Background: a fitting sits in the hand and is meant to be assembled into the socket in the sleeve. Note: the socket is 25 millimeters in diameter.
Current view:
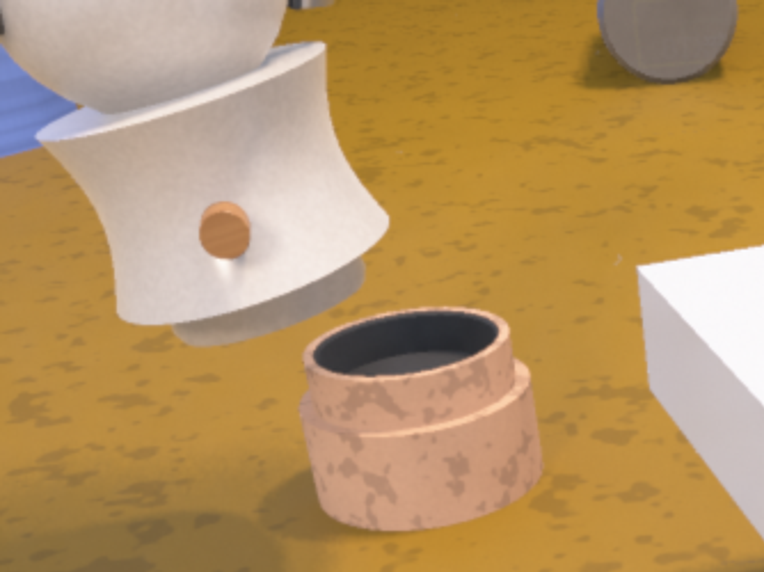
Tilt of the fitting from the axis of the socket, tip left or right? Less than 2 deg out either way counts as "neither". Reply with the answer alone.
Right
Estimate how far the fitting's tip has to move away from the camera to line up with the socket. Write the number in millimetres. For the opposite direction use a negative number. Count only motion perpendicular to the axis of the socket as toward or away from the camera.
17.6
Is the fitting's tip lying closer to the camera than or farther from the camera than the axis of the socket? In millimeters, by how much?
Closer, 17.6 mm
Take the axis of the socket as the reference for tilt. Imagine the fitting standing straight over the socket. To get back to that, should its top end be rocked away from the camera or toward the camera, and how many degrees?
Toward the camera, 3.6 degrees.
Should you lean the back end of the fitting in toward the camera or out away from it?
toward
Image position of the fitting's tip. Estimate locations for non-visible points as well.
(274, 307)
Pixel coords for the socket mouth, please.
(406, 341)
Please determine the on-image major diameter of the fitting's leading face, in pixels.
191 px
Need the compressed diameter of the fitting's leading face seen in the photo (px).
43 px
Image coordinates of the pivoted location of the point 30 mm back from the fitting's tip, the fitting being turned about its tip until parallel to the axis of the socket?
(217, 57)
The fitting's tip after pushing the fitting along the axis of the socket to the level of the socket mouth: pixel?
(296, 406)
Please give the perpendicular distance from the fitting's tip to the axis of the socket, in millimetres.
23.7 mm
